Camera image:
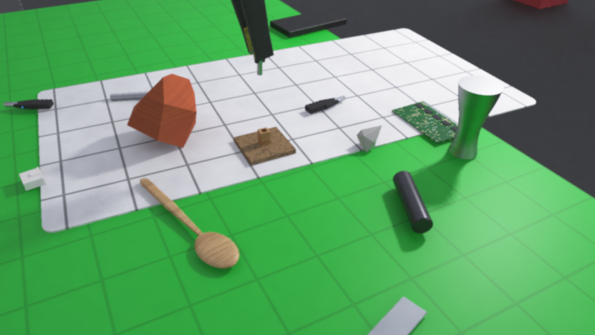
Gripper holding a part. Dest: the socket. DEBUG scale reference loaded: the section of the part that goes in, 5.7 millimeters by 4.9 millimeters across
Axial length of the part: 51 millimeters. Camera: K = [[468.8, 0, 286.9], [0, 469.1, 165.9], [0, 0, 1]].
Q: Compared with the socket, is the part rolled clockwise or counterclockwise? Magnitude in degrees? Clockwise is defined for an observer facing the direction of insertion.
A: Can't tell exactly from this view: probably between 44 degrees clockwise and 29 degrees counterclockwise. I'd look again from closer, or from another side.

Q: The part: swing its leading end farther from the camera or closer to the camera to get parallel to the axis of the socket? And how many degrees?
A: Can't tell exactly from this view: somewhere between 32 degrees closer and 8 degrees farther. A closer look or another angle would help.
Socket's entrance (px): (263, 130)
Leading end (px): (259, 74)
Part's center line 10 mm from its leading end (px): (259, 63)
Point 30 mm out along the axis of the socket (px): (262, 102)
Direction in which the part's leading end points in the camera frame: [-0.04, 0.81, 0.58]
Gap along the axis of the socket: 58.6 mm
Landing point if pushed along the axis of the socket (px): (261, 130)
